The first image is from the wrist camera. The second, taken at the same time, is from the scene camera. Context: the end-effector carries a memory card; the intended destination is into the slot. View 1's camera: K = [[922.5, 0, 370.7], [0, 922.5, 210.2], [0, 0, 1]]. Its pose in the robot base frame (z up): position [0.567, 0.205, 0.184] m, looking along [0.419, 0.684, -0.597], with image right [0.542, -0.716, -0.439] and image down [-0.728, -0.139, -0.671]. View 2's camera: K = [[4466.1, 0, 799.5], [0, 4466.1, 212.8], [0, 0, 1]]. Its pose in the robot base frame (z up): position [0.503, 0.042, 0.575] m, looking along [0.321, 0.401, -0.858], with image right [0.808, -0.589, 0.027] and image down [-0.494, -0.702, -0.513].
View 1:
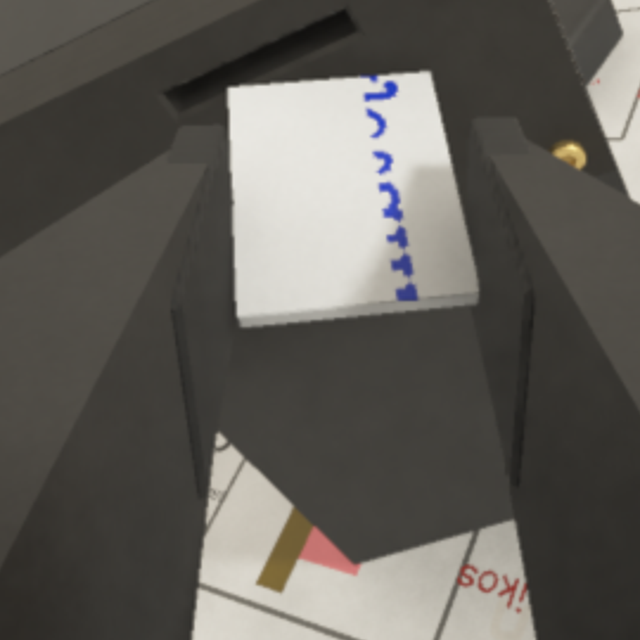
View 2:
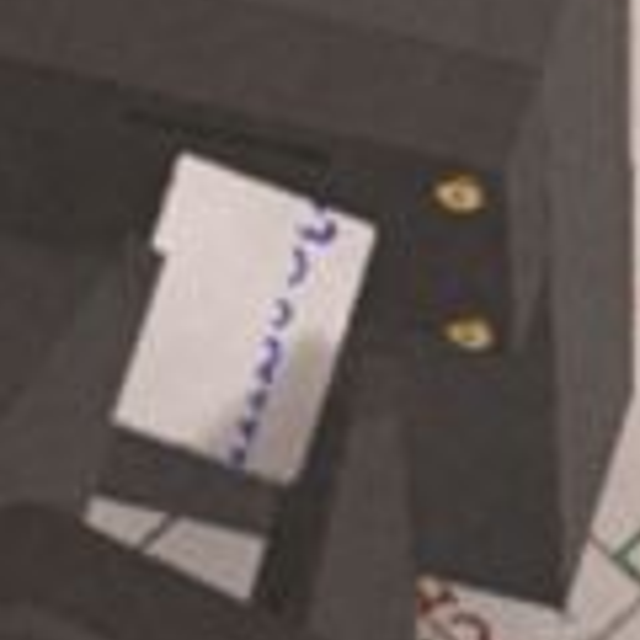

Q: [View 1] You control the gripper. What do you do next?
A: Tilt the memory card's tail end 6 degrees to the left and 11 degrees nearer to the camera, pivoting on its leading end. Twist it 26 degrees anticlockwise, as seen from its tail end. Shift the memory card 9 mm to the left and 1 mm nearer to the camera. Then push it straight in.
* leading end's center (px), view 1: [330, 85]
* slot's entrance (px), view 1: [258, 65]
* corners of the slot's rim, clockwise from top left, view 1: [162, 96], [345, 11], [358, 34], [177, 116]
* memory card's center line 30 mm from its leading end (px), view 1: [358, 294]
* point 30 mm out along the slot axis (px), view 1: [241, 231]
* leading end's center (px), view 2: [278, 192]
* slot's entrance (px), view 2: [222, 139]
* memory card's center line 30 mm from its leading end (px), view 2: [200, 433]
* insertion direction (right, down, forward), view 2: [0.25, -0.83, 0.50]
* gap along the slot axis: 2 mm
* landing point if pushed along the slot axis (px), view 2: [284, 176]
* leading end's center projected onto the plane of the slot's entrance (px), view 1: [330, 74]
